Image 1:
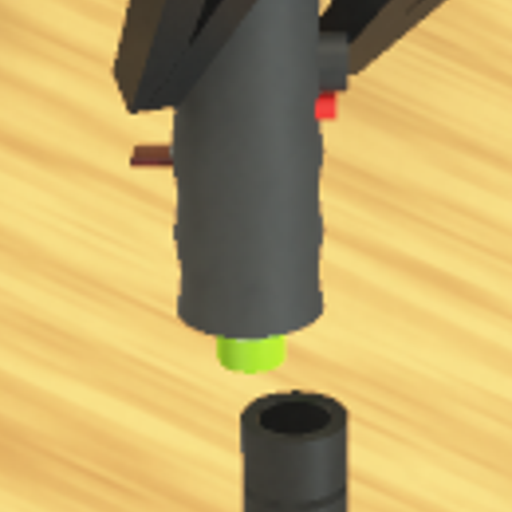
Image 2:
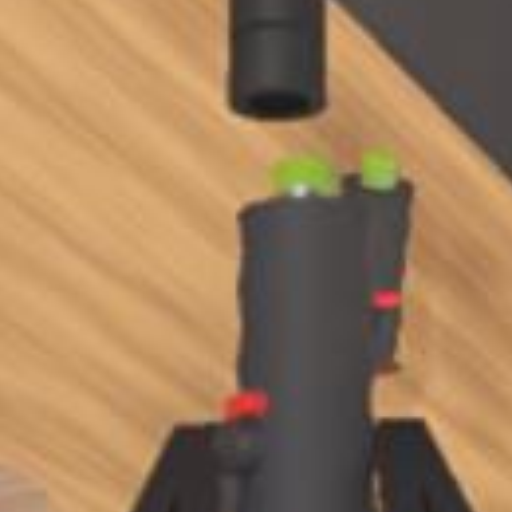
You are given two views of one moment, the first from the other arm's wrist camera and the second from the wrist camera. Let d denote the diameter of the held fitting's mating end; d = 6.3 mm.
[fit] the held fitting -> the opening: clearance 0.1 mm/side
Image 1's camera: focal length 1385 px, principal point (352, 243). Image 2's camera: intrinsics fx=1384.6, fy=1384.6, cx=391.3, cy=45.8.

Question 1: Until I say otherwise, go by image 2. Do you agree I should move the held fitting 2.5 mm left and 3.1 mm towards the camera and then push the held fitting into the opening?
Yes. It's already straight, so go ahead.
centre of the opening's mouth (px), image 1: (294, 415)
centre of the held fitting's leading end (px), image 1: (251, 358)
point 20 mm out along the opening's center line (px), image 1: (293, 209)
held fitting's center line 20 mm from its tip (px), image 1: (247, 147)
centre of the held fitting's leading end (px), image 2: (303, 165)
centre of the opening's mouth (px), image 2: (277, 105)
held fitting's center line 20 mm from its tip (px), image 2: (305, 369)
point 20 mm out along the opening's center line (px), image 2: (278, 306)
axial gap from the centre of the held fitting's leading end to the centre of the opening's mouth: 5.3 mm
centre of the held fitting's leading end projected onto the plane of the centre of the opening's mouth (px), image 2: (303, 116)
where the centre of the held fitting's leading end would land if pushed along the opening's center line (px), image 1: (252, 410)
